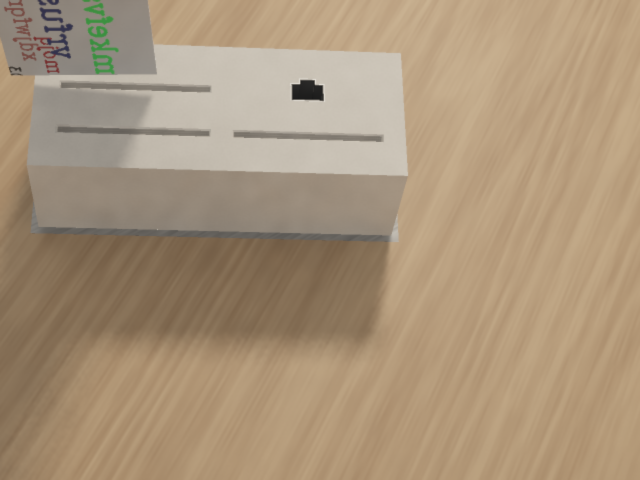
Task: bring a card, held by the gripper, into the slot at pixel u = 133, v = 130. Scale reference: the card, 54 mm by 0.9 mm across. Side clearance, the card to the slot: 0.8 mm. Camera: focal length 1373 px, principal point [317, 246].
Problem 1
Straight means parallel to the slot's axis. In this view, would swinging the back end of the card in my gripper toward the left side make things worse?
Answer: Yes

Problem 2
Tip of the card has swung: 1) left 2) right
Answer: 2

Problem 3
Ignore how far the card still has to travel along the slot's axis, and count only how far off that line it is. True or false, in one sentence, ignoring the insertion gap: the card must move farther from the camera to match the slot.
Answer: False, it must not move farther from the camera.

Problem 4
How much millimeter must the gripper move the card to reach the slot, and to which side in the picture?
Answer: 16.2 mm to the right

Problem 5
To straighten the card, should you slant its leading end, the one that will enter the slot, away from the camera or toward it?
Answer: away

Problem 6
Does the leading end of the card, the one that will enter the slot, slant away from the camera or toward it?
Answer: toward

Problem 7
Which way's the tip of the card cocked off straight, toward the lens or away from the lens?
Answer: Toward
